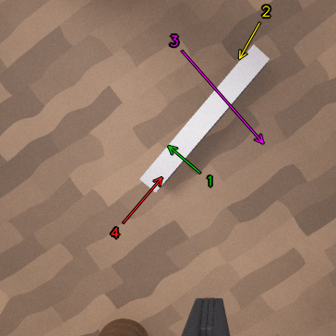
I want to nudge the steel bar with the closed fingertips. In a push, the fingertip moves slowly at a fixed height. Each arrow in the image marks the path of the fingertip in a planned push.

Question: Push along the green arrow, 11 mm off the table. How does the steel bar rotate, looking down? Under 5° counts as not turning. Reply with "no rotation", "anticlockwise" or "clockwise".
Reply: clockwise
